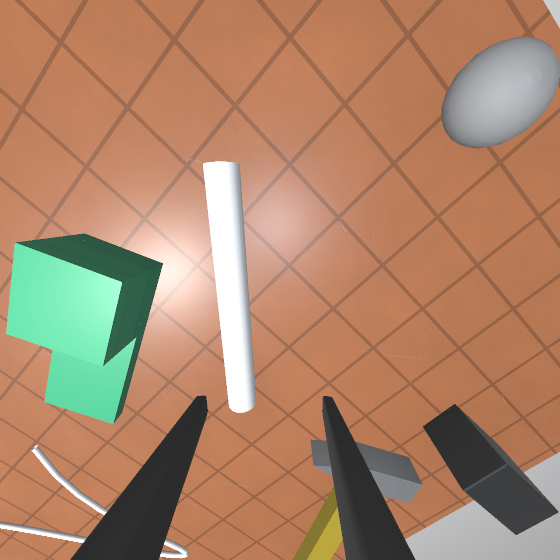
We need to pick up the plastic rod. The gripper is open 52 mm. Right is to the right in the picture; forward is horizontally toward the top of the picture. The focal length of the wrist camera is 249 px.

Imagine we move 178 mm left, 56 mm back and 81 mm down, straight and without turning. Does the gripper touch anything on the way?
Yes.
